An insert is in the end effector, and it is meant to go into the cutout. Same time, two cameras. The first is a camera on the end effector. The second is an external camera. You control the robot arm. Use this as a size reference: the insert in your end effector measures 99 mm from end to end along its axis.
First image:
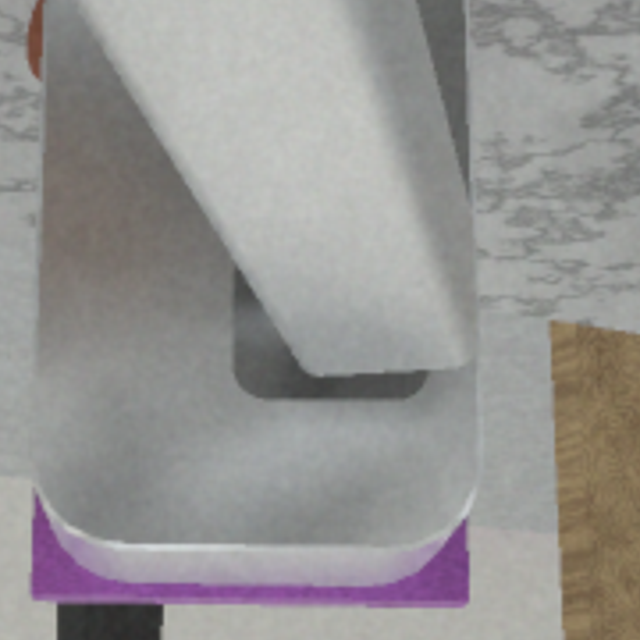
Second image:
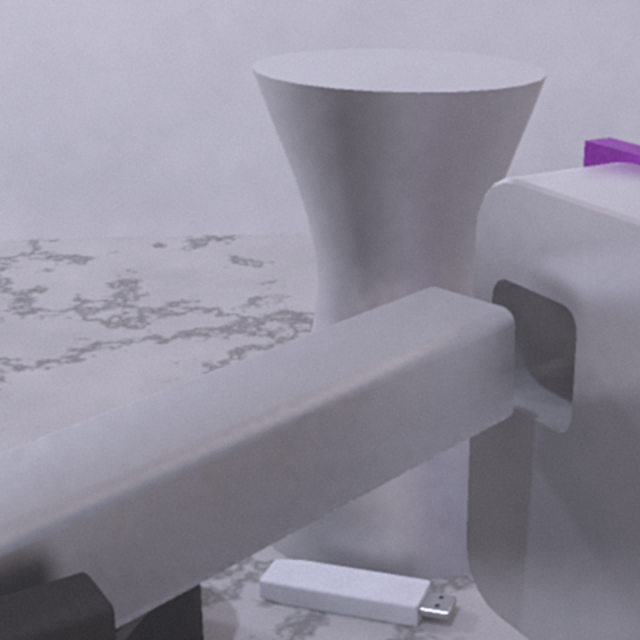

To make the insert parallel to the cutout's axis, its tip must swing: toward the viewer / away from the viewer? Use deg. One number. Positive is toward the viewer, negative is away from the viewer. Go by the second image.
+11
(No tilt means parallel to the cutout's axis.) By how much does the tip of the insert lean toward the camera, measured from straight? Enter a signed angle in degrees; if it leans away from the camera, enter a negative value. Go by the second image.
-11°
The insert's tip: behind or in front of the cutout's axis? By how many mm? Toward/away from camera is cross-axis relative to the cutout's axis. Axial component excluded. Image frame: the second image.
4.7 mm behind
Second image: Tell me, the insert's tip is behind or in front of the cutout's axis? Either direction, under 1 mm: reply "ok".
behind
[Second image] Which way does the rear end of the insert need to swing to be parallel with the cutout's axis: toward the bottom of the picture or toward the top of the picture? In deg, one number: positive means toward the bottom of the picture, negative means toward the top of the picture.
-8
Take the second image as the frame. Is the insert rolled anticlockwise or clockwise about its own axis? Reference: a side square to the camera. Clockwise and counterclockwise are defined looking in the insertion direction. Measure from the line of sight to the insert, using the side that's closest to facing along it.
clockwise
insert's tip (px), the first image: (384, 287)
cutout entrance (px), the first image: (329, 306)
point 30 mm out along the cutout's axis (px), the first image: (350, 220)
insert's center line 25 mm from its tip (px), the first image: (349, 204)
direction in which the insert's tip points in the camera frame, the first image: [0.30, 0.28, 0.91]
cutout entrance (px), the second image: (530, 354)
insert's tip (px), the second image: (468, 351)
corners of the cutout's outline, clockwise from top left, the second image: (493, 273), (578, 311), (570, 439), (488, 393)
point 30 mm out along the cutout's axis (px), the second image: (383, 391)
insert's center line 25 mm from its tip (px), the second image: (364, 399)
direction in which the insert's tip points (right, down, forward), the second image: [0.63, -0.28, 0.72]
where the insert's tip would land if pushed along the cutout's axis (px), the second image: (511, 341)
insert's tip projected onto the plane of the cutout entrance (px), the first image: (376, 311)
